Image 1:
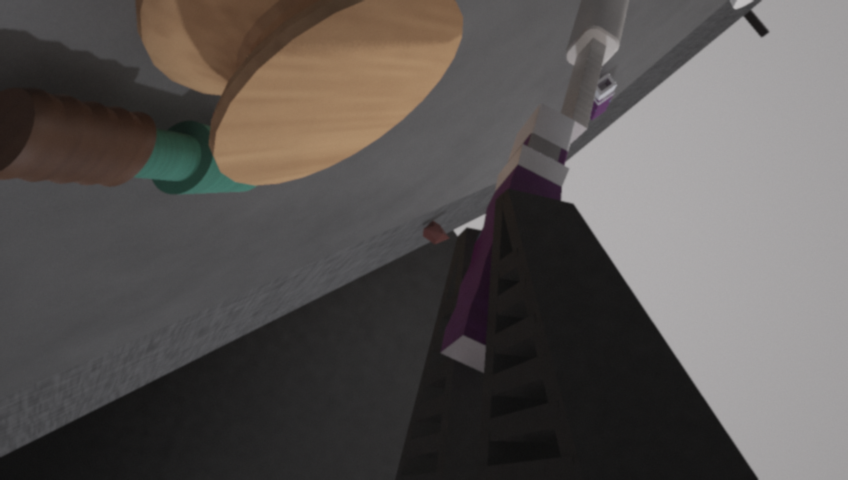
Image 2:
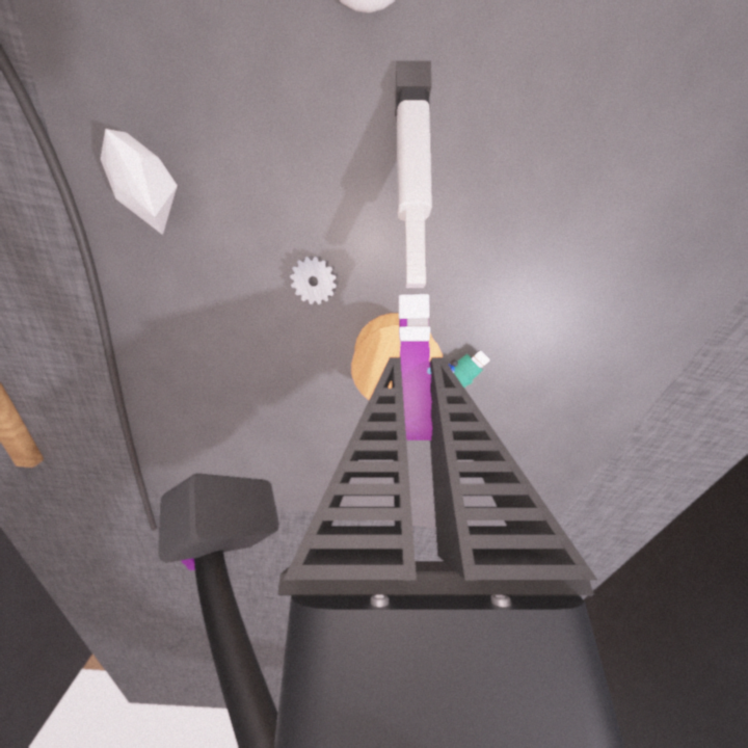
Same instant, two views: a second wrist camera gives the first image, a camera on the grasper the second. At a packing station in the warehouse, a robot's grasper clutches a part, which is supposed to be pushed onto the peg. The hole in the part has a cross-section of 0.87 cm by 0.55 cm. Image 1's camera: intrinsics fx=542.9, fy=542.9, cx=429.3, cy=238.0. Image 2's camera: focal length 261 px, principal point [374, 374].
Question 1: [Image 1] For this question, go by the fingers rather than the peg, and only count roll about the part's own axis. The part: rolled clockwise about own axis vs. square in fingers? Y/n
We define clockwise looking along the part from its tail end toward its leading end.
no

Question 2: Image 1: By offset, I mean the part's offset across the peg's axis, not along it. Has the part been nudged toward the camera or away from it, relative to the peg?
Toward it

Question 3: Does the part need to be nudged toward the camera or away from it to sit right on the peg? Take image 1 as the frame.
Away from it
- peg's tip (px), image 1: [570, 132]
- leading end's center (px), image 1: [545, 127]
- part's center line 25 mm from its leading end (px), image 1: [523, 201]
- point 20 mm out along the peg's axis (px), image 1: [555, 189]
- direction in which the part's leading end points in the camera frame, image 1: [0.31, -0.79, 0.53]
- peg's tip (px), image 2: [415, 285]
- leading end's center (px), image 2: [413, 299]
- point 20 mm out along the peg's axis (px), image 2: [416, 329]
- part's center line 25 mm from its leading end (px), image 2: [413, 350]
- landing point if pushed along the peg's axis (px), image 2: [412, 292]
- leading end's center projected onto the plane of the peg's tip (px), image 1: [548, 119]
